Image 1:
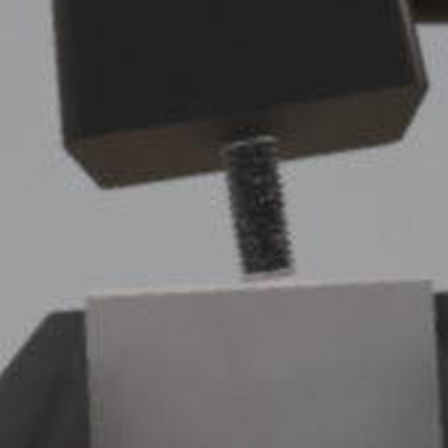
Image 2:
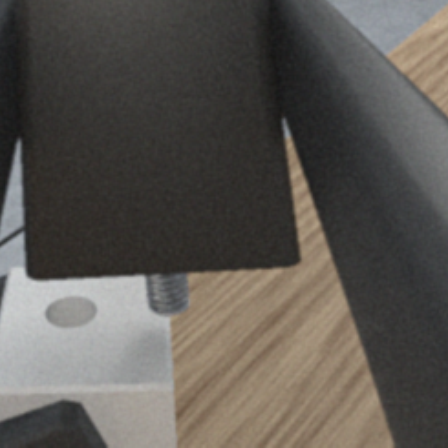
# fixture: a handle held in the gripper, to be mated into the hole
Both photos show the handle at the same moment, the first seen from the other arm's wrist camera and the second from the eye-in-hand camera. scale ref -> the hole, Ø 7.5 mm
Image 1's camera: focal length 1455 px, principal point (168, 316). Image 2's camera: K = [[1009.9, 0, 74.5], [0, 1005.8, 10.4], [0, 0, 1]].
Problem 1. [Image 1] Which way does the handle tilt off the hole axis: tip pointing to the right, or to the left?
Right
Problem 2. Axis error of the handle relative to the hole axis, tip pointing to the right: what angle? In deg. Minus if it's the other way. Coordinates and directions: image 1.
+6.0
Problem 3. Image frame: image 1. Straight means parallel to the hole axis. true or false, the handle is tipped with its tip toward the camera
false
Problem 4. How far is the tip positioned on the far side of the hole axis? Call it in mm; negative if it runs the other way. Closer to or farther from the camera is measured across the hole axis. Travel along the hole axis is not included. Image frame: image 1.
+14
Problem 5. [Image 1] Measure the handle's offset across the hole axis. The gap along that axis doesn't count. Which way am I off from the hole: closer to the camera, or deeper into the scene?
Deeper into the scene.
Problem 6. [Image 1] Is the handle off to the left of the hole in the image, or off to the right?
It's off to the right.
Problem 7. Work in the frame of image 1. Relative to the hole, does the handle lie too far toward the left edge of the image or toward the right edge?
It lies too far toward the right edge.
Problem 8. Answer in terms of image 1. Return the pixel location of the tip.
(268, 277)
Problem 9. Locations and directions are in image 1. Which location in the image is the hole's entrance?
(235, 293)
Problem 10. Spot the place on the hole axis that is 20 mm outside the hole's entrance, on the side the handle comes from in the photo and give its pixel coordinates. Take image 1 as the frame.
(225, 74)
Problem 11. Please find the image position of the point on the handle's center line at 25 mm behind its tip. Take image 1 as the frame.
(230, 32)
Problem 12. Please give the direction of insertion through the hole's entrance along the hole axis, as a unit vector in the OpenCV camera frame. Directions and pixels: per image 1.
[0.04, 1.00, -0.08]
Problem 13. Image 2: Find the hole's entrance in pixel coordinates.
(71, 311)
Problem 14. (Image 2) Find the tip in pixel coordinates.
(168, 306)
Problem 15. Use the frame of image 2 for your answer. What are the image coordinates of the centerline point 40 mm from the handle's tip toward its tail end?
(144, 28)
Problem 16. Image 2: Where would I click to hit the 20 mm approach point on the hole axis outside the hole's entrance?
(59, 188)
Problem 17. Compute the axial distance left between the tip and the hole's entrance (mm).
3 mm
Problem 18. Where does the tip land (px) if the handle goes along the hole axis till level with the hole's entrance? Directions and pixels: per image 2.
(169, 322)
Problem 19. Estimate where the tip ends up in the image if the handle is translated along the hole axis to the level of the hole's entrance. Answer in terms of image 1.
(269, 304)
